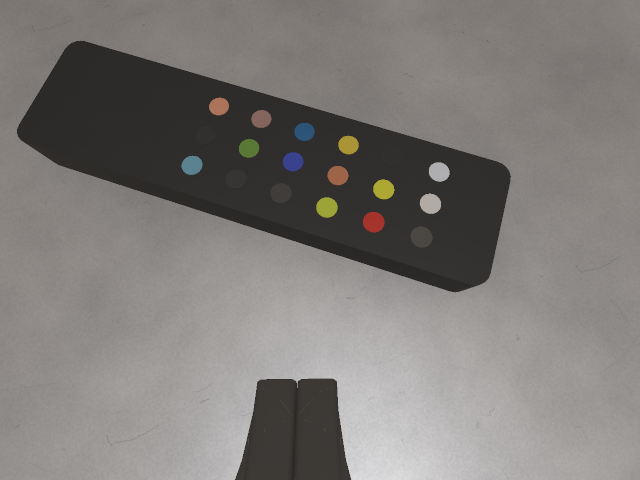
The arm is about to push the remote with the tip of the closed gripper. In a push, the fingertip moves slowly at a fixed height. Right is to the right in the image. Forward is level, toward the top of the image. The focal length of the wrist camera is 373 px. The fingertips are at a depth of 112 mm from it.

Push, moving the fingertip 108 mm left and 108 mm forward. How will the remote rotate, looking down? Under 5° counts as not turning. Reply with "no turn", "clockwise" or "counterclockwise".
clockwise

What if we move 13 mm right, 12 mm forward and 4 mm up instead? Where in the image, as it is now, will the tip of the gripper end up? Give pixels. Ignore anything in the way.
(340, 354)

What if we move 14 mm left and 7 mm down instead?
(253, 391)

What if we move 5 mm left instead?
(280, 394)

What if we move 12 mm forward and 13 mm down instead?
(300, 351)
